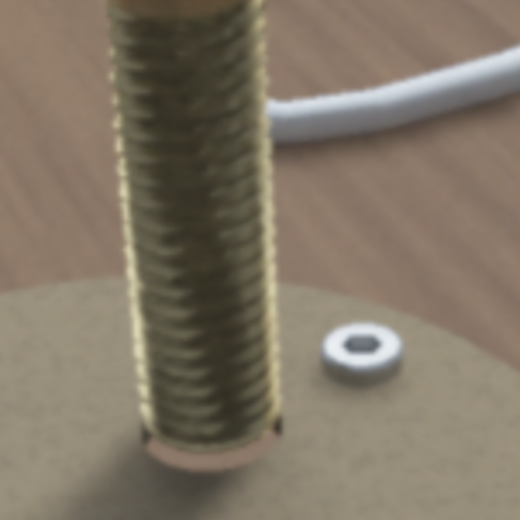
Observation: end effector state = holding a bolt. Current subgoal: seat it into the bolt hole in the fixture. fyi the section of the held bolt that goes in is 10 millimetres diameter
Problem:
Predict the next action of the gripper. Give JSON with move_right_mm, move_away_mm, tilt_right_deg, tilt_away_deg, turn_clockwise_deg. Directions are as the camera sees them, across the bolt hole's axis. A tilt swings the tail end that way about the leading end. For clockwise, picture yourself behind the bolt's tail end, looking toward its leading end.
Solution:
{"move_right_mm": 0.0, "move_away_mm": 0.0, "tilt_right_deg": 0, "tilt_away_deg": 0, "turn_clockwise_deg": 0}
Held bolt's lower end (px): (210, 416)
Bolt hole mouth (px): (211, 427)
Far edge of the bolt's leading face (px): (208, 378)
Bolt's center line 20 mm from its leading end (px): (195, 171)
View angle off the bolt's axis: 54°
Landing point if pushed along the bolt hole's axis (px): (211, 427)
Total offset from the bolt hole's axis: 0.0 mm
